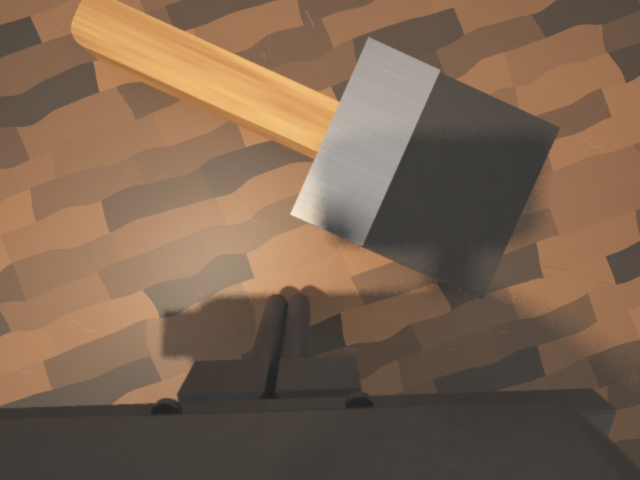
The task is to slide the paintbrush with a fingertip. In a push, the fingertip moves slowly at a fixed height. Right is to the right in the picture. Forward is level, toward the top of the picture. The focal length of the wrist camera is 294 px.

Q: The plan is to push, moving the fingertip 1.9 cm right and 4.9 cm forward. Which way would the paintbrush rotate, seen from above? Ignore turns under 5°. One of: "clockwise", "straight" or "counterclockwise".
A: straight

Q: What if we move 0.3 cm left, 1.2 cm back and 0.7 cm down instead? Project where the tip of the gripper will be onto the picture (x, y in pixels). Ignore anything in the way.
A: (281, 338)

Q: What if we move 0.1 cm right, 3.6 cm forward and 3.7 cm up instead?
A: (278, 195)
